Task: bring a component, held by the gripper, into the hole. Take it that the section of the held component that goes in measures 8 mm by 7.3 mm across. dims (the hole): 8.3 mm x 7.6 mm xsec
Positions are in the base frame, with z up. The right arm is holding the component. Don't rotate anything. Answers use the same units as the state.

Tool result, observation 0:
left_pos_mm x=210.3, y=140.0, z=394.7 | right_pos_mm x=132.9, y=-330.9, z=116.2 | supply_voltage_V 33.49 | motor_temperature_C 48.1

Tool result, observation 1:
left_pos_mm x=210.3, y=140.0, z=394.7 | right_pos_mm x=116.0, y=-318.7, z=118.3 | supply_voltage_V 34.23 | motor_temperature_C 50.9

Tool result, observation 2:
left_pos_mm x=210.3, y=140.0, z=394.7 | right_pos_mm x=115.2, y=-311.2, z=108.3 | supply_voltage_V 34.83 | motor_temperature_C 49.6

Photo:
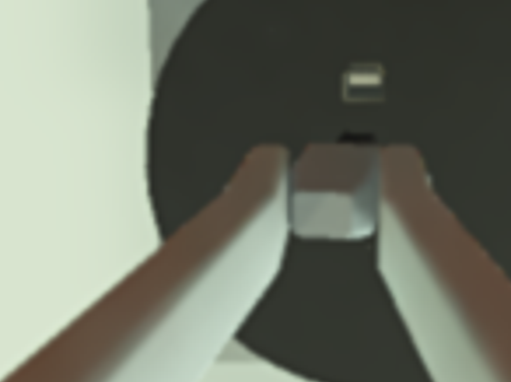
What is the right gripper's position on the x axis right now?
115.2

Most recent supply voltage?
34.83 V
